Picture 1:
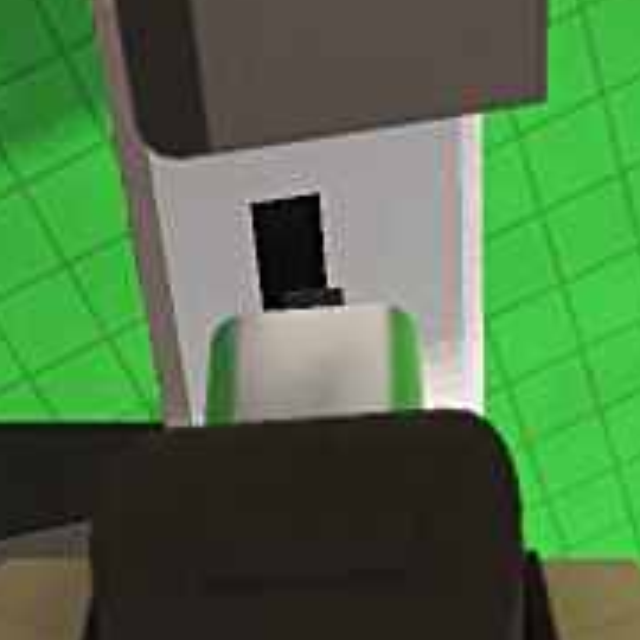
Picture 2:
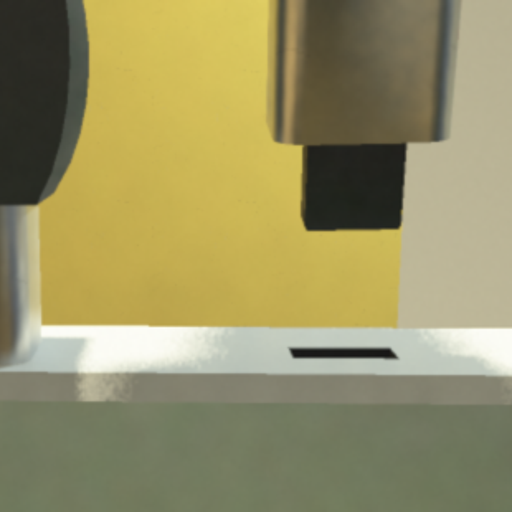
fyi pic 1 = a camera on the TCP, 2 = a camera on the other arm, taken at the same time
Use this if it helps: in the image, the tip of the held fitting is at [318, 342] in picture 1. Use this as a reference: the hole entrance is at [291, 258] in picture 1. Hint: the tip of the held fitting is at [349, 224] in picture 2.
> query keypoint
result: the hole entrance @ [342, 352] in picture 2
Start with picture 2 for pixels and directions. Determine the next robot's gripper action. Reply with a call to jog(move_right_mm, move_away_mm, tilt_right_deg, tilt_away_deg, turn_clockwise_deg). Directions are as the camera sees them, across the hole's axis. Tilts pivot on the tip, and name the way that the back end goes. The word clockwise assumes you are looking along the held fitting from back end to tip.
jog(-0.1, 0.0, 0, 10, 0)
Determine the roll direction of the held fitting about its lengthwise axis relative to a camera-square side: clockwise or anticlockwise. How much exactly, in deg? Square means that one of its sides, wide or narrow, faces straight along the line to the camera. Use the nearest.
Anticlockwise, 8°
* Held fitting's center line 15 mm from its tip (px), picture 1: [320, 471]
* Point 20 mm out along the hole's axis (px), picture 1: [341, 411]
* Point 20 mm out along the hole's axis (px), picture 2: [354, 124]
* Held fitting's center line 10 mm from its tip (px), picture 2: [355, 108]
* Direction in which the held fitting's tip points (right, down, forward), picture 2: [0.02, 0.89, 0.45]
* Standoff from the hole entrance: 11.5 mm
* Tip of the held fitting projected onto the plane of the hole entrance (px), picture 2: [343, 352]
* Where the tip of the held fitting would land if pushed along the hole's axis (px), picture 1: [291, 259]
